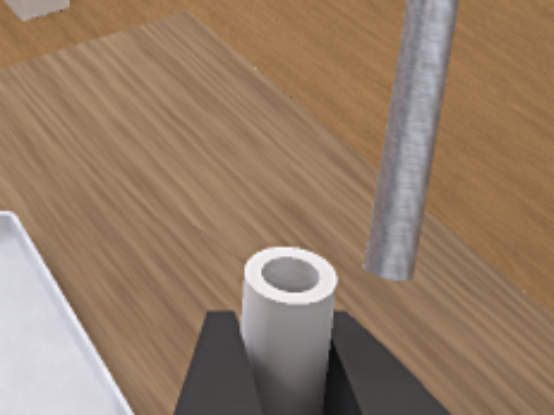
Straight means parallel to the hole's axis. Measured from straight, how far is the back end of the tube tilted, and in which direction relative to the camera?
21°, away from the camera
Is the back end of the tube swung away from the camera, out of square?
Yes
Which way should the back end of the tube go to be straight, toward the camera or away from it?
Toward the camera, by 21°.
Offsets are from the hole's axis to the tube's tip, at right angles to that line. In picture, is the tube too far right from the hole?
Yes
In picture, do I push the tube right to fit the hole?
No
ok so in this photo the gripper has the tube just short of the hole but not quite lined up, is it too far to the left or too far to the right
too far to the right
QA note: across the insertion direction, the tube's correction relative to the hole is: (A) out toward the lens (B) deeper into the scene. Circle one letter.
B
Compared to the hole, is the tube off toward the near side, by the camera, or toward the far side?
Toward the near side, 3.9 mm.
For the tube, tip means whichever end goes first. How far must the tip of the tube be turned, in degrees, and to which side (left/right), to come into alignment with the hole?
3 degrees, right
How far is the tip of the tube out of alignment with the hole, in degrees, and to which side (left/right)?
3 degrees, left
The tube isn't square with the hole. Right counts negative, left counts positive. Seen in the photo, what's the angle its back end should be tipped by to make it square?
3°
